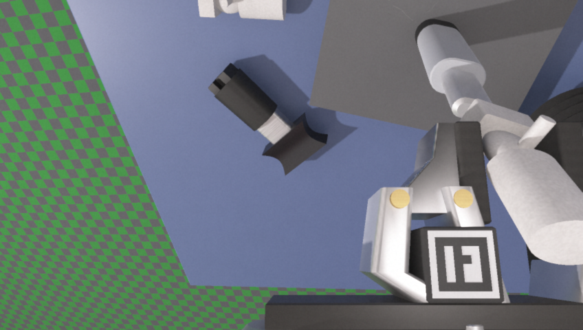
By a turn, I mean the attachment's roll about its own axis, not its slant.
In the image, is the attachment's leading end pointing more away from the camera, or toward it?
Away

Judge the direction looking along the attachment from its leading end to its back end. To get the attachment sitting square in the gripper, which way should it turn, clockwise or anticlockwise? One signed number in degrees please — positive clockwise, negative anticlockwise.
+19

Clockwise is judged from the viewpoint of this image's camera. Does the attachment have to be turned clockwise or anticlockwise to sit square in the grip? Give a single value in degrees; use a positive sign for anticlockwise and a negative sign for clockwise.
+19

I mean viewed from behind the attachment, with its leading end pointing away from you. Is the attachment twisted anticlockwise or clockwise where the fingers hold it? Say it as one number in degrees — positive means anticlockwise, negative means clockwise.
-19
